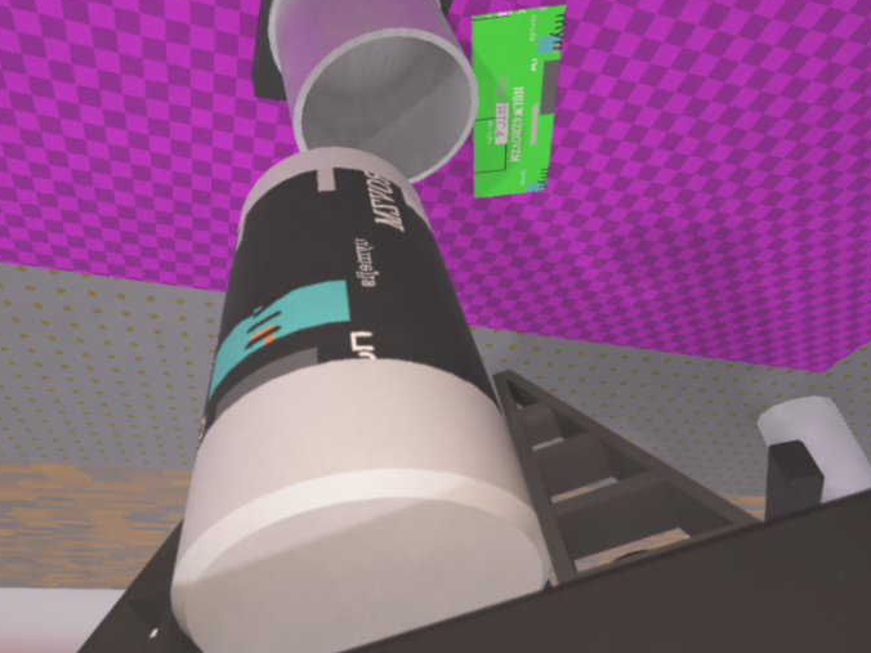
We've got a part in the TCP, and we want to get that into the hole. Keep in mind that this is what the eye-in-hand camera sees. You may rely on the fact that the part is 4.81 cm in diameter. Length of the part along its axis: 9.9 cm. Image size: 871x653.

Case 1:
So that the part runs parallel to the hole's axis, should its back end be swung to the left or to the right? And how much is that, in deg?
Right, 2°
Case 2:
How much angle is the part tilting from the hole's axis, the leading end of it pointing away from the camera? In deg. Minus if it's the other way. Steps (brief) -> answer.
If it were straight, the part would be seen about 47° from end-on
It's seen about 28° from end-on
Its back end leans 47 - 28 = 19° nearer to the camera, so its leading end points further from the camera
Final answer: 19
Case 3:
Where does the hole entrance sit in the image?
(388, 119)
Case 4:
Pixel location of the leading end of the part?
(334, 233)
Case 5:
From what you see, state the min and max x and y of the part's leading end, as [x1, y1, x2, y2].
[248, 152, 416, 302]
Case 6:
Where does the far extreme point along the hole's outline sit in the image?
(401, 181)
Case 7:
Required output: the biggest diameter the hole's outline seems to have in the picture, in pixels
175 px
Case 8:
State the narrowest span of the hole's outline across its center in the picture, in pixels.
143 px
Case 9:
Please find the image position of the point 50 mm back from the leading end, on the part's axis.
(346, 356)
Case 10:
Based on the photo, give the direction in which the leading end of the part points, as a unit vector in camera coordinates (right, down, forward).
[-0.13, -0.58, 0.81]
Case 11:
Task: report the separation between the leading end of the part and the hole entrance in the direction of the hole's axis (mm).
36.8 mm
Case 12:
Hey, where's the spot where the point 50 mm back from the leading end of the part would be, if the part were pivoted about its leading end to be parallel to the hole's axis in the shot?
(373, 402)
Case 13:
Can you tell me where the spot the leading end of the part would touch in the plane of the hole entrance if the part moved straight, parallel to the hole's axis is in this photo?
(313, 144)
